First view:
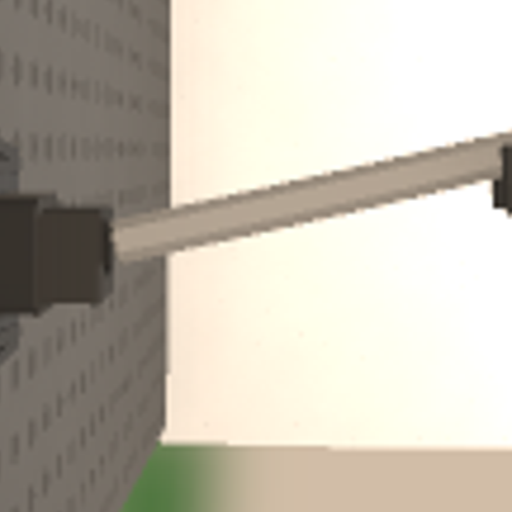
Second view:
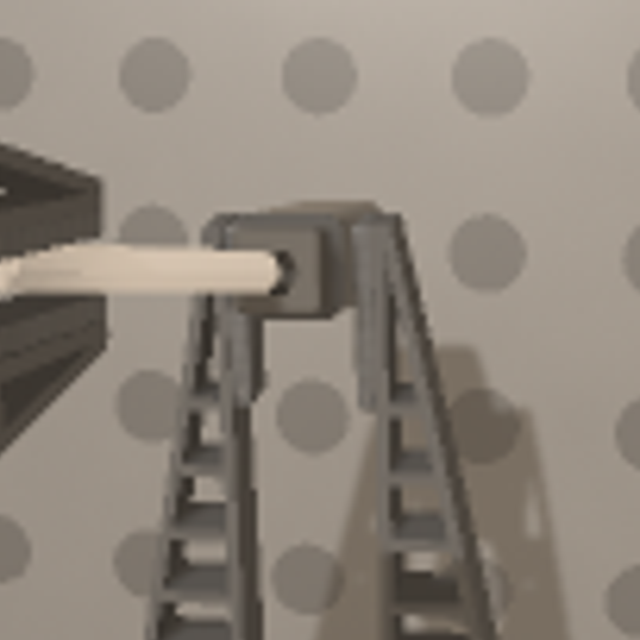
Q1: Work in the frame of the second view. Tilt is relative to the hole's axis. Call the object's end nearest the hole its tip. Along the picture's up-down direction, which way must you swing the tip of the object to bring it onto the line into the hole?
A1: Upward
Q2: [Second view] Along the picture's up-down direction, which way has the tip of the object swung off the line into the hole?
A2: Downward
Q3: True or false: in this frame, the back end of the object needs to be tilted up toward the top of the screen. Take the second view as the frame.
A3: False
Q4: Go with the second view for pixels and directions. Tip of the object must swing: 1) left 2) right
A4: 1
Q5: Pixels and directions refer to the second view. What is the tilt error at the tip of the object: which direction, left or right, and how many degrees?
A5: Right, 13°
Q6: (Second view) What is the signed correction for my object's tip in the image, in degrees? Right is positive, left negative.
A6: -13°
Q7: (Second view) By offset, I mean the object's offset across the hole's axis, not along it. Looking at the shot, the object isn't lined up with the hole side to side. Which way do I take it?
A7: Right
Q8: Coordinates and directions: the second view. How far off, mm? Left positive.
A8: 1.3 mm
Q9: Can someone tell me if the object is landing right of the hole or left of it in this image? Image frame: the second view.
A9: It's landing left of it.
